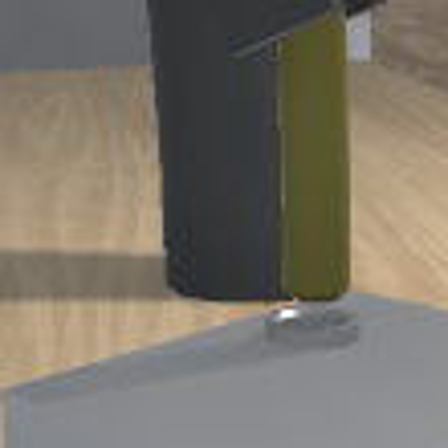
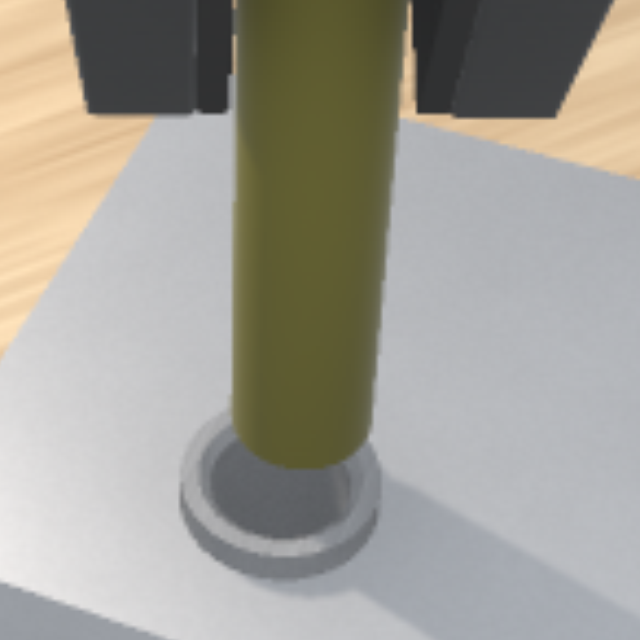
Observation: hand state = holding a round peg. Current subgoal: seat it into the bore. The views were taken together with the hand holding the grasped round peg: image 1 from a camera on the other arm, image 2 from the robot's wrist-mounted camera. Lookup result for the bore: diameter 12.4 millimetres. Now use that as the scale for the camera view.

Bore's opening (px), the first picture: [312, 318]
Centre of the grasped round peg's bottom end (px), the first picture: [317, 298]
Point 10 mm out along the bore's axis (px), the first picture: [312, 265]
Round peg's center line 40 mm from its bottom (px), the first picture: [313, 76]
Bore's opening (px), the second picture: [281, 474]
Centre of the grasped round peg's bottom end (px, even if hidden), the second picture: [300, 429]
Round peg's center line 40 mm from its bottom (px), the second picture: [318, 77]
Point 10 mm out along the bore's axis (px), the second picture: [285, 399]
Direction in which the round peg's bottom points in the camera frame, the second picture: [0.01, 0.71, 0.70]
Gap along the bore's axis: 4 mm
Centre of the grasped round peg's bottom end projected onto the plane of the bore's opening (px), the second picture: [298, 461]
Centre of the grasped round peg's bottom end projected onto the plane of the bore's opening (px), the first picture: [317, 321]
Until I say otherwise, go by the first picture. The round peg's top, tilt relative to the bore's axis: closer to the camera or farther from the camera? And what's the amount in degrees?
Farther, 1 deg
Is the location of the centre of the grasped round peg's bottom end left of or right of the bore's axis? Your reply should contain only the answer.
Right
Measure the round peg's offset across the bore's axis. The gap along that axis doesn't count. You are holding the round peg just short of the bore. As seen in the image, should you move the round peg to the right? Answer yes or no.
No
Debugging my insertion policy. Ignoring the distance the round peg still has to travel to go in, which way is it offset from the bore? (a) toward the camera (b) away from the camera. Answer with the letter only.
a
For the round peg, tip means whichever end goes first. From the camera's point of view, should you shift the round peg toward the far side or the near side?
The far side
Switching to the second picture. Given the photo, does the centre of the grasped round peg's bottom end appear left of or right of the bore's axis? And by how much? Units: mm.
Right, 1 mm
